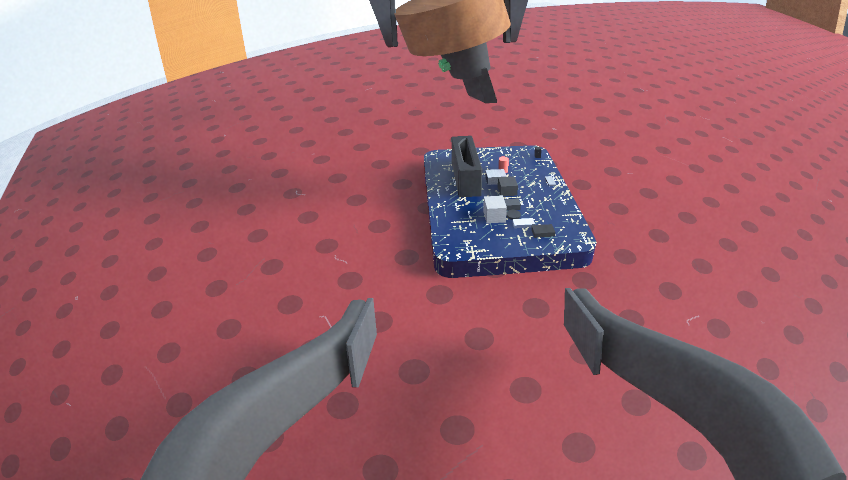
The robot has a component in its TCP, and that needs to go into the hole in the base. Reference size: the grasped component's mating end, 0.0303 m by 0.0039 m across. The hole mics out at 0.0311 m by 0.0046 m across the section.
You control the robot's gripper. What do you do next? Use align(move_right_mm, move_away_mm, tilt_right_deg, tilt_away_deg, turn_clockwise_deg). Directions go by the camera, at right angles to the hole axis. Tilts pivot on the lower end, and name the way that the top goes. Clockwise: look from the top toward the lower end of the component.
align(-6.9, 1.0, 18, 1, 20)
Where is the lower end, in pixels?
(479, 97)
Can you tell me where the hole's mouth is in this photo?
(465, 151)
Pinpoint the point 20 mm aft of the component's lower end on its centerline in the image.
(467, 61)
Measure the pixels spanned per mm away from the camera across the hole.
0.9
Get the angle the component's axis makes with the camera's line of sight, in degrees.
68.2
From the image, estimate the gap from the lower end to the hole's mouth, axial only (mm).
31
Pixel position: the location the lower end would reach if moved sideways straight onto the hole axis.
(465, 96)
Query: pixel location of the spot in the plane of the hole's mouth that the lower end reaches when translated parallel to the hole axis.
(478, 152)
